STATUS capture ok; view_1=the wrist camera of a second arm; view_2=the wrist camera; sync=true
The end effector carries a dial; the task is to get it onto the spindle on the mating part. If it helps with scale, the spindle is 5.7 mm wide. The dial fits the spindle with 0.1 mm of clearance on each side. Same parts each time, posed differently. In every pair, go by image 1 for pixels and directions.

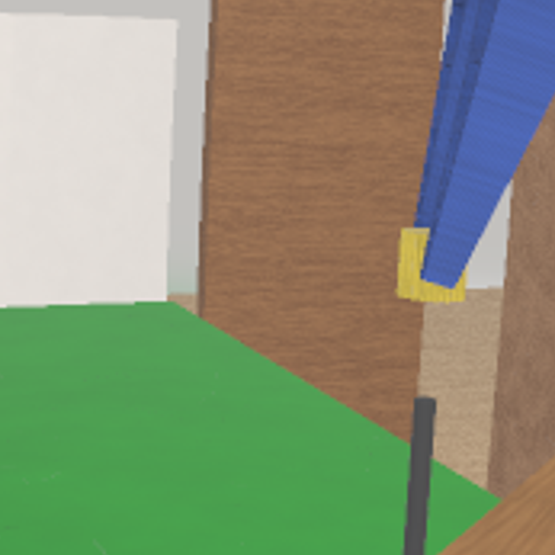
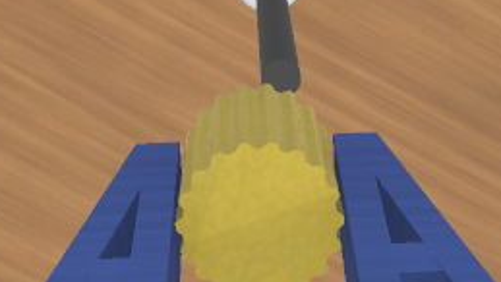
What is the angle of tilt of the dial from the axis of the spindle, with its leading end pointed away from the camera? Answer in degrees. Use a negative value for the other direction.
0
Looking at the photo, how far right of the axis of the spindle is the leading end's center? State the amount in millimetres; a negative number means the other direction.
-0.5
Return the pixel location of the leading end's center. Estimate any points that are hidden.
(430, 296)
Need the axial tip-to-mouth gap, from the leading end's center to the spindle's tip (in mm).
26.7 mm

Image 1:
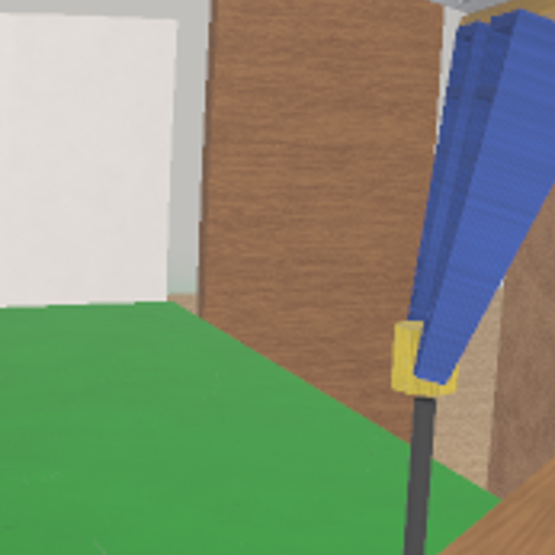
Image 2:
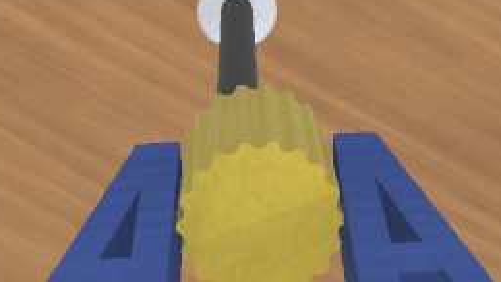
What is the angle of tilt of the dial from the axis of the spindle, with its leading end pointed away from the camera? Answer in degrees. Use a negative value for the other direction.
-1
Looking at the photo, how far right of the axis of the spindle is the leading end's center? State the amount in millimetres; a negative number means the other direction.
-0.5
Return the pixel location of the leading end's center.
(423, 388)
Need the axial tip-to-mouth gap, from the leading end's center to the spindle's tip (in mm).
2.4 mm

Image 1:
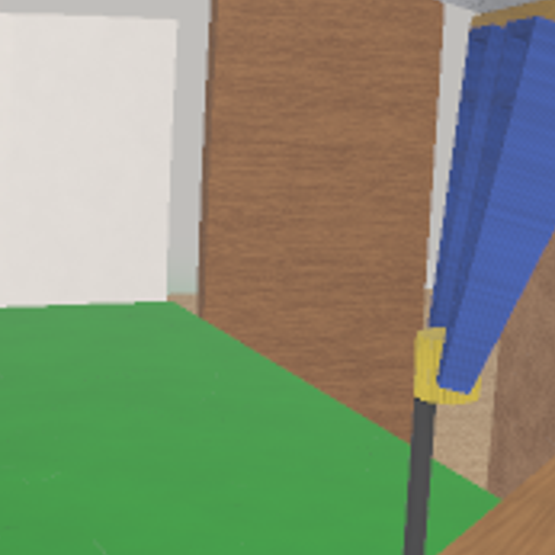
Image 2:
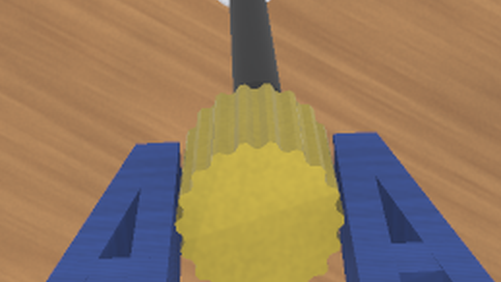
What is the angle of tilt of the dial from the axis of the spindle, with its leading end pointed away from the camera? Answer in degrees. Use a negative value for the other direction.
2
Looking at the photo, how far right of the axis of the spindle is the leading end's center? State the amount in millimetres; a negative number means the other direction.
5.3
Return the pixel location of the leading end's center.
(446, 395)
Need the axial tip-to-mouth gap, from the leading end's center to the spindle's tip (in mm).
1.2 mm

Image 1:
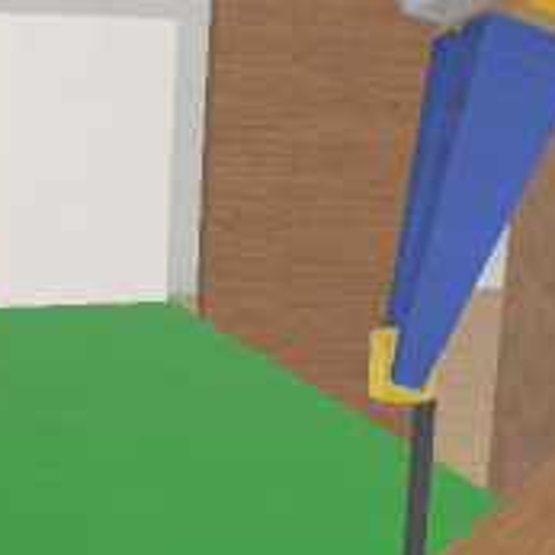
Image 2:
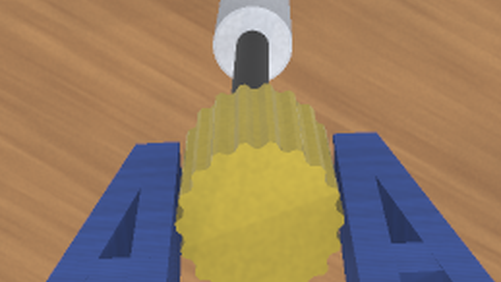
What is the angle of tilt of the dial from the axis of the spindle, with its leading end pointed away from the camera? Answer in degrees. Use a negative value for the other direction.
-2
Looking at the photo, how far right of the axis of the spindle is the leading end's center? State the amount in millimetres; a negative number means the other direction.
-6.1
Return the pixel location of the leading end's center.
(400, 395)
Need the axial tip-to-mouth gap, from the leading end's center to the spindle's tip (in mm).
0.4 mm

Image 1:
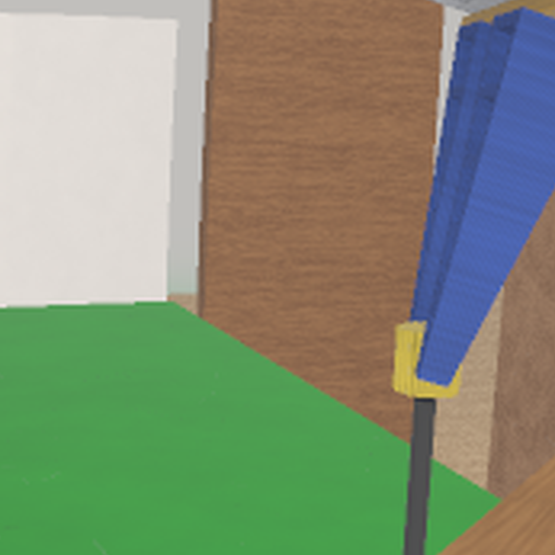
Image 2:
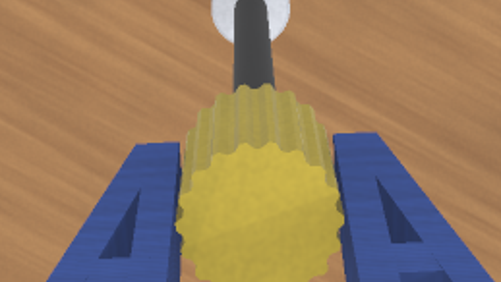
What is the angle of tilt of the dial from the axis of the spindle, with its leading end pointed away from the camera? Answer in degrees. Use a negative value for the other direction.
0
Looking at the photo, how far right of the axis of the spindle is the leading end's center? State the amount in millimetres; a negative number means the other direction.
0.0
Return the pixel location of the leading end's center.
(426, 390)
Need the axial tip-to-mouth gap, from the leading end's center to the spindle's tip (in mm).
2.4 mm

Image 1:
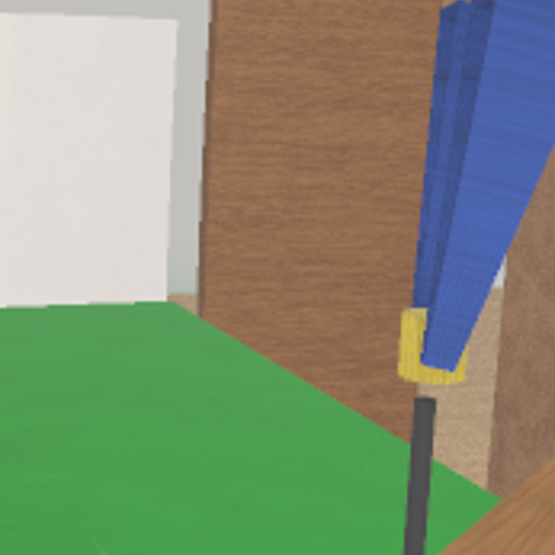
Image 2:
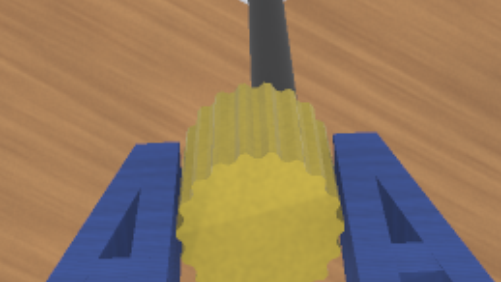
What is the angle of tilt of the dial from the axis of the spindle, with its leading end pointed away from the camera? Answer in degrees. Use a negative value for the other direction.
0
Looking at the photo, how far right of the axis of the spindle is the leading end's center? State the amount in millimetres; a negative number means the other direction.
1.1
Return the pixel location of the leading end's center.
(431, 376)
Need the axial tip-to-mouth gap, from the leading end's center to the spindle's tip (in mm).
6.5 mm
